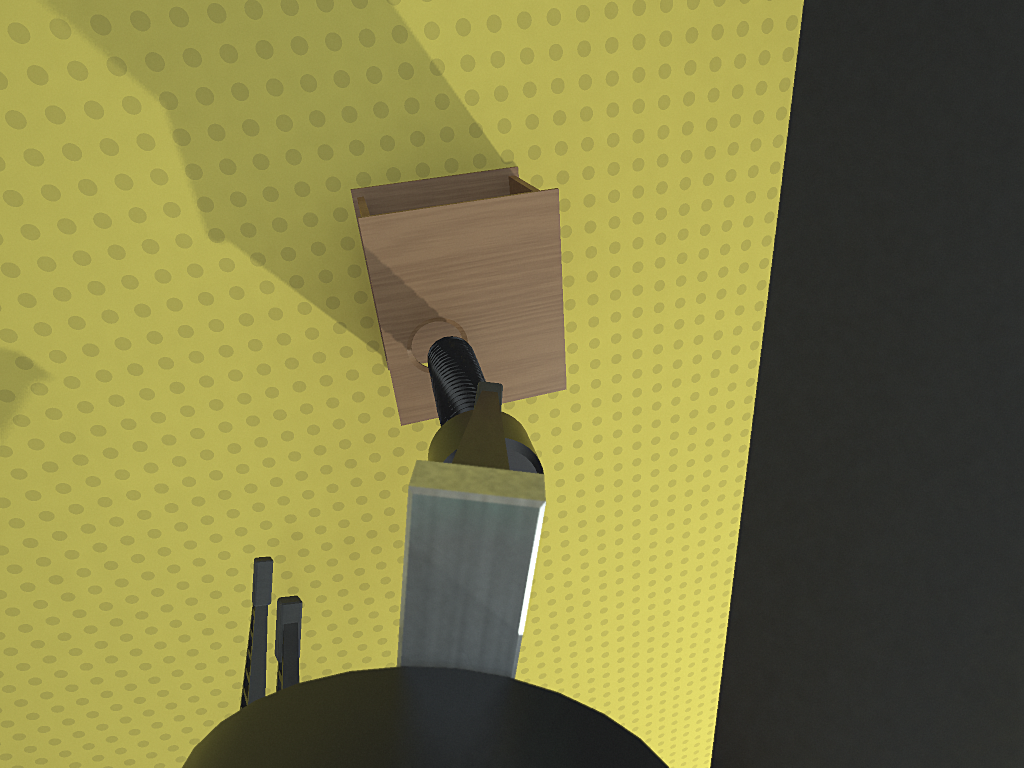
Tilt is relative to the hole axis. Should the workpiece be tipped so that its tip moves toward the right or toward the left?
Its tip should move toward the left.

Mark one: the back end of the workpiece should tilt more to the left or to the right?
right

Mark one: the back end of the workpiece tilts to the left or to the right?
left

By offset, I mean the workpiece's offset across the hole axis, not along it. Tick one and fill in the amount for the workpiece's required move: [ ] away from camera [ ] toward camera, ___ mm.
Toward camera, 5.5 mm

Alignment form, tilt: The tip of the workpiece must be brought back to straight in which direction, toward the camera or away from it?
The tip must be brought back 5° toward the camera.

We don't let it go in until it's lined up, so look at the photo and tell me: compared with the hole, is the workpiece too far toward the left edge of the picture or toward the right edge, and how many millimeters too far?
Toward the right edge, 3.0 mm

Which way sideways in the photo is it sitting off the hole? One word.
right
